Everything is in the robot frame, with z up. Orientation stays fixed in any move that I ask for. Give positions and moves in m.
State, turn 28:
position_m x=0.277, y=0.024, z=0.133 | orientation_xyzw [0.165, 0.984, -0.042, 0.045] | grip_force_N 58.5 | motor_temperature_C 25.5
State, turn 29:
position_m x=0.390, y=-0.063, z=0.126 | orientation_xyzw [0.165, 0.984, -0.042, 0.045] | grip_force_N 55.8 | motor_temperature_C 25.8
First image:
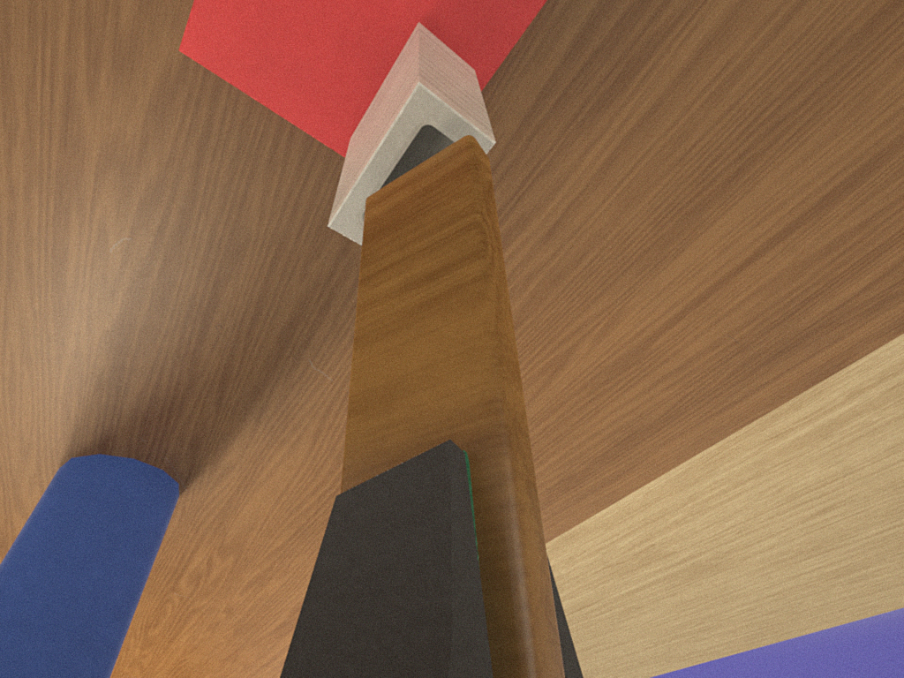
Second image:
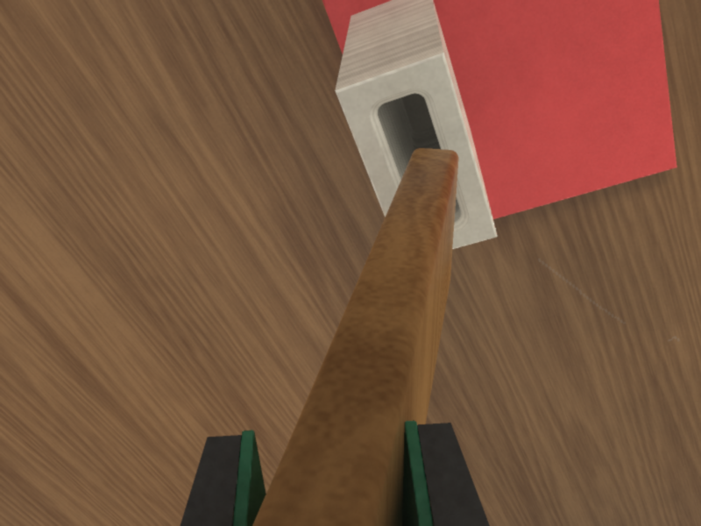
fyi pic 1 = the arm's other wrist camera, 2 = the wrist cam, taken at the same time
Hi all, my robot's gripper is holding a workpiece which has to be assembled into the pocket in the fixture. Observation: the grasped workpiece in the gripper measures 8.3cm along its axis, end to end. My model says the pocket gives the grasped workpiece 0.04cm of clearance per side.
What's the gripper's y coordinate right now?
-0.063 m

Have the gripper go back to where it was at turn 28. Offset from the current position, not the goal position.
x=-0.113, y=0.087, z=0.007

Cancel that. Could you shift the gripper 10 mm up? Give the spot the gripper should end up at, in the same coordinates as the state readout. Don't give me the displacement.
x=0.390, y=-0.063, z=0.136
